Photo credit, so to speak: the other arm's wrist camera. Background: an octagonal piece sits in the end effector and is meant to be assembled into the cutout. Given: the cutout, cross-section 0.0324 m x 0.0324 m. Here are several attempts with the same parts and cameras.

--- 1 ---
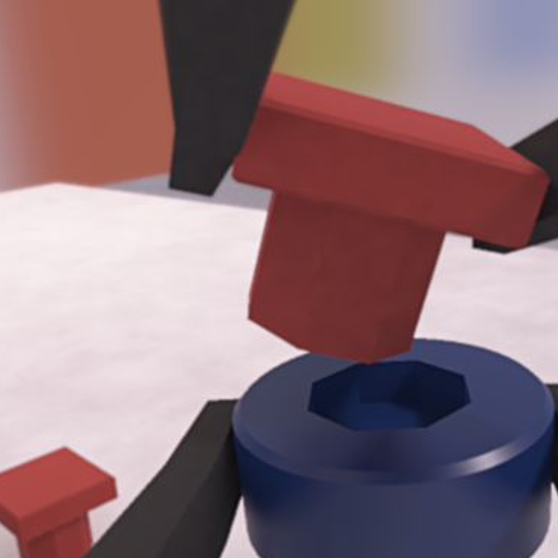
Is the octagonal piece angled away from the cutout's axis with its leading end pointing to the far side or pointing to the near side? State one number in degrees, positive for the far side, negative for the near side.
1.9
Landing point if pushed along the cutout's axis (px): (333, 395)
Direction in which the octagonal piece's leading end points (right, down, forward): [-0.26, 0.90, 0.35]
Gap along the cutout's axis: 16.1 mm

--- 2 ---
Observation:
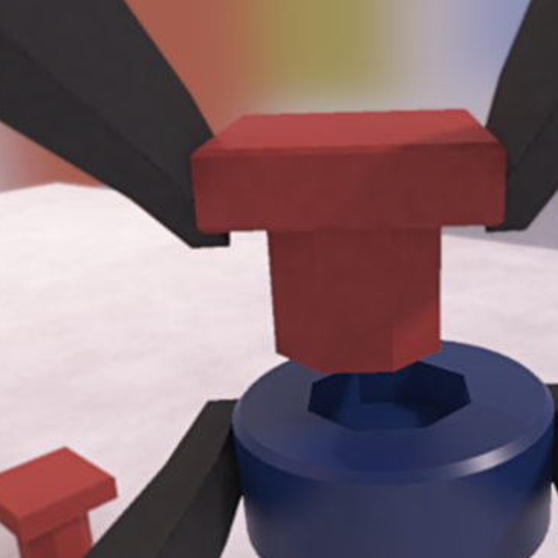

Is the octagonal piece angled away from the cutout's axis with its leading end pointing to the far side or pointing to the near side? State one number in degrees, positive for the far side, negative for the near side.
1.4

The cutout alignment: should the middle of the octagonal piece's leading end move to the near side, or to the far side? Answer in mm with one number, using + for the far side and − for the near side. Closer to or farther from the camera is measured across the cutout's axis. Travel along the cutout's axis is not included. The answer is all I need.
-0.6
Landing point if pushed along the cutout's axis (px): (362, 392)
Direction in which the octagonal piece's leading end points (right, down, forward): [0.03, 0.93, 0.37]
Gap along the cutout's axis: 12.0 mm

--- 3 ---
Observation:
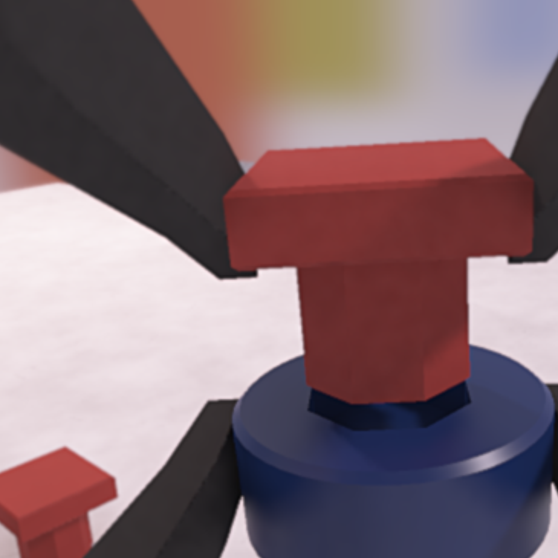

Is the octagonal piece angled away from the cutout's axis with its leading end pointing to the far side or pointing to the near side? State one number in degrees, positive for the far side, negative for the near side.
0.0

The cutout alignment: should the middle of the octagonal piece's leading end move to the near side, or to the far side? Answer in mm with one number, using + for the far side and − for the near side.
0.0
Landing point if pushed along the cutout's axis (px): (388, 392)
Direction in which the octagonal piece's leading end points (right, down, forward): [0.06, 0.94, 0.34]
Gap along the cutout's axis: 5.5 mm

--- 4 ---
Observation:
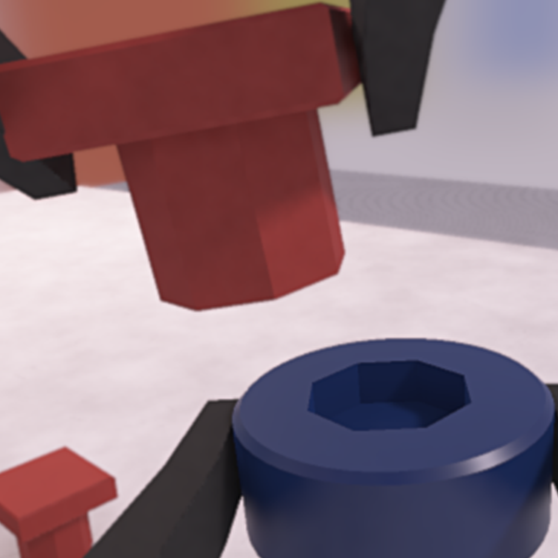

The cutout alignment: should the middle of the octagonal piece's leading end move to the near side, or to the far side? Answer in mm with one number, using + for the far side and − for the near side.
8.9
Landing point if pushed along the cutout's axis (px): (271, 422)
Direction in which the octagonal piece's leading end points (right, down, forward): [0.18, 0.92, 0.34]
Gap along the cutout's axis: 29.3 mm
